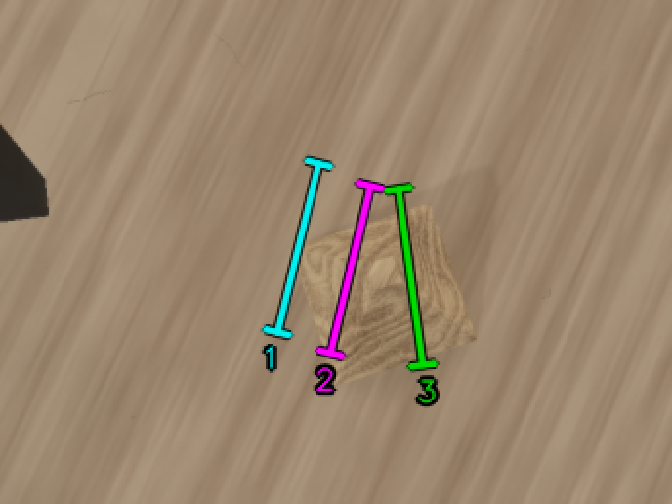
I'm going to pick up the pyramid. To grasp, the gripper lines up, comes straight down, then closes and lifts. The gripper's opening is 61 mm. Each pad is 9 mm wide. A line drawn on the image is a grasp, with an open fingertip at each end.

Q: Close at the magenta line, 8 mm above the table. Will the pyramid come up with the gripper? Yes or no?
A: No
